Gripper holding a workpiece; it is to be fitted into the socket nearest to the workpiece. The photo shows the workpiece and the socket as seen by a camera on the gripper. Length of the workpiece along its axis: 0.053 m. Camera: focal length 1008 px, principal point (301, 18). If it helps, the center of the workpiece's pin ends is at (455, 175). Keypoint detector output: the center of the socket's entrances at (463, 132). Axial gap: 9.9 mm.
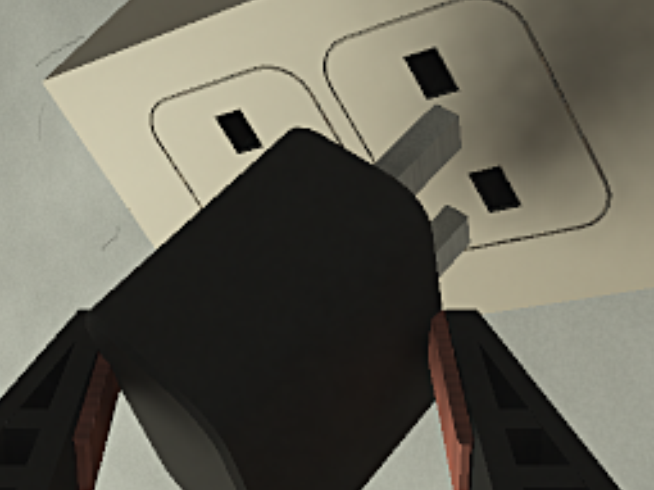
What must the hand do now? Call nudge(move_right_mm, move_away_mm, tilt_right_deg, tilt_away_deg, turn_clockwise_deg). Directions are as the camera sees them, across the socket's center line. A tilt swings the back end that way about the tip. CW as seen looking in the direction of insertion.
nudge(-1.1, -0.1, 19, -20, -29)

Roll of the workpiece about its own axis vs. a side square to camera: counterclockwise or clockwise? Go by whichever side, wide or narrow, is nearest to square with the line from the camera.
counterclockwise
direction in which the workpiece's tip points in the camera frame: [0.68, -0.56, 0.47]
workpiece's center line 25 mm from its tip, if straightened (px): (409, 296)
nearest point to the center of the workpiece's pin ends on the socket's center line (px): (448, 171)
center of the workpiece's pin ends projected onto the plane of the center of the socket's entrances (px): (470, 135)
